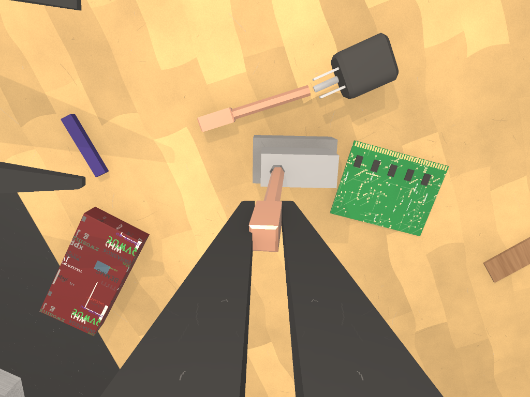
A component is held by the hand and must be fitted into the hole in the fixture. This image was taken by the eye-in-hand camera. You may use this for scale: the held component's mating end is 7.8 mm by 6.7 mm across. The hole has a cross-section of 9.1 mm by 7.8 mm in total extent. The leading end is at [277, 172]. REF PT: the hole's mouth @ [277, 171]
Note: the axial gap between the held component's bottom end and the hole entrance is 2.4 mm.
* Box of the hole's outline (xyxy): [270, 165, 284, 178]
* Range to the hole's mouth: 20.5 cm
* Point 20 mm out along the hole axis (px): [278, 178]
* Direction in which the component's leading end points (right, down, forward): [0.10, -0.37, 0.92]
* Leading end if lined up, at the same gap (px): [277, 172]

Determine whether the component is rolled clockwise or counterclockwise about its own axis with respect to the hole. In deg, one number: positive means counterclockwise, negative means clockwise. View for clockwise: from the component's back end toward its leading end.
1

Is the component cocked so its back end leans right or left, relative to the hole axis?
Left

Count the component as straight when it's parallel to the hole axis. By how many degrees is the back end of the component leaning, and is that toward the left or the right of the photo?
6°, toward the left.

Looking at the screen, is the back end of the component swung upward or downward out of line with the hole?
downward
